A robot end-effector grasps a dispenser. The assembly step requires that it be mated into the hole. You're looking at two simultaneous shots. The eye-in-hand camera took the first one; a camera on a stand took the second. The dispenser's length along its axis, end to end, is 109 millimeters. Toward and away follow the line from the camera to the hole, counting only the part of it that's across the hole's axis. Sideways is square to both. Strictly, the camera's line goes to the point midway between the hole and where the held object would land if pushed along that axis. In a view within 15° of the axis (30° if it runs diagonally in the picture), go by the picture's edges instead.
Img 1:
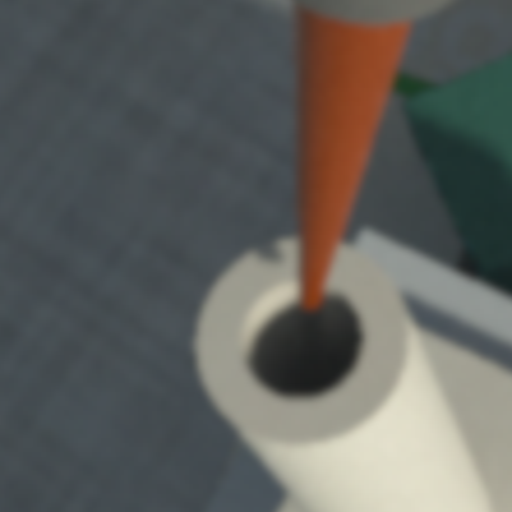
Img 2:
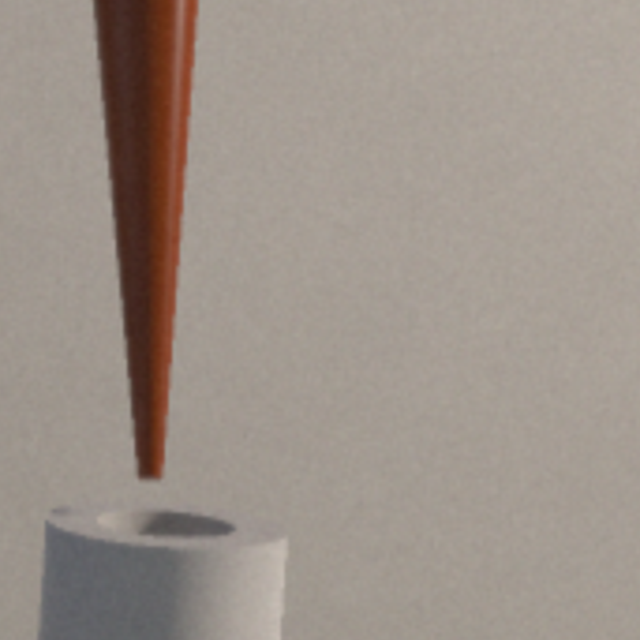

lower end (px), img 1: (309, 299)
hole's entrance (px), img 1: (302, 339)
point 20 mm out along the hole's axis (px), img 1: (258, 267)
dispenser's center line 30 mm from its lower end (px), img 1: (341, 82)
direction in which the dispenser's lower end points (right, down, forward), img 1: [-0.23, 0.67, 0.71]
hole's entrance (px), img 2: (166, 524)
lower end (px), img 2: (150, 478)
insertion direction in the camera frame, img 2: [-0.07, 1.00, -0.02]
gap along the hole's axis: 3 mm
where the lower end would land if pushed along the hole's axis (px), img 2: (147, 516)
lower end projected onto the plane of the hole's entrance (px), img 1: (315, 309)
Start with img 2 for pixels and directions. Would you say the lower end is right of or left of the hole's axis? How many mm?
left, 2 mm
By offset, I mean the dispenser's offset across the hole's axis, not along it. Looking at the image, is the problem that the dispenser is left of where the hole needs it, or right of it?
It's left of it.
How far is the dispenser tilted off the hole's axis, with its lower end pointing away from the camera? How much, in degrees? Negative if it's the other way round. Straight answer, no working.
-20.2
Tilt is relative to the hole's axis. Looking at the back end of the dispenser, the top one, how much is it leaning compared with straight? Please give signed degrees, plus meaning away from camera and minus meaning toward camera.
+20.2°
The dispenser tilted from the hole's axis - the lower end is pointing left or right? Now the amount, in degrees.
right, 4.4°
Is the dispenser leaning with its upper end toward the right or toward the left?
Its upper end is leaning toward the left.
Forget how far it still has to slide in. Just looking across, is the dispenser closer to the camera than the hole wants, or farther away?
farther away
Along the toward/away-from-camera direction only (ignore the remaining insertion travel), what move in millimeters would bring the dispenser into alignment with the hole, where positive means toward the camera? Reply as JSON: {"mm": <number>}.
{"mm": 2}
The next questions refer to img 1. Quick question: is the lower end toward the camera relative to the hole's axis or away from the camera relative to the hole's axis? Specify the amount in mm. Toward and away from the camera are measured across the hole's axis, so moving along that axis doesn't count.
away, 2 mm
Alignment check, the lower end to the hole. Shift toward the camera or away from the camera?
toward
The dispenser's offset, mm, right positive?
2 mm
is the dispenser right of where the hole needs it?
yes
